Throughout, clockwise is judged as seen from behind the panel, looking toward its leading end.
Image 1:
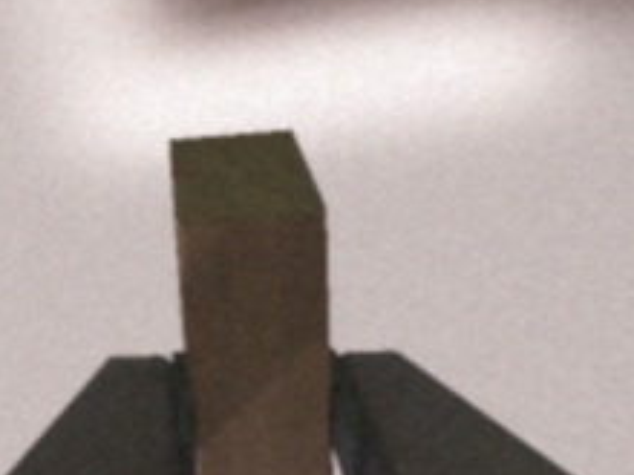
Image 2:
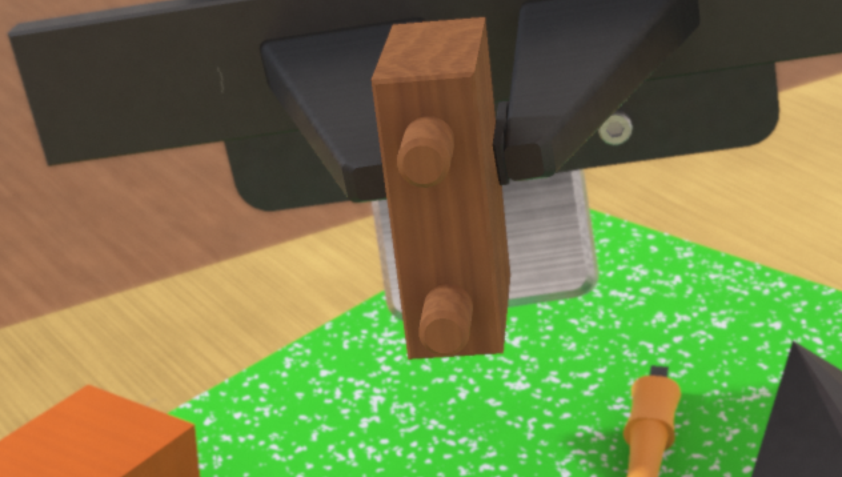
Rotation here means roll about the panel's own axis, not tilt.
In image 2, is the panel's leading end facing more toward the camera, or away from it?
Toward
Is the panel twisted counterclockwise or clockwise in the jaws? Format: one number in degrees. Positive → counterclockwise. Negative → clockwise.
4
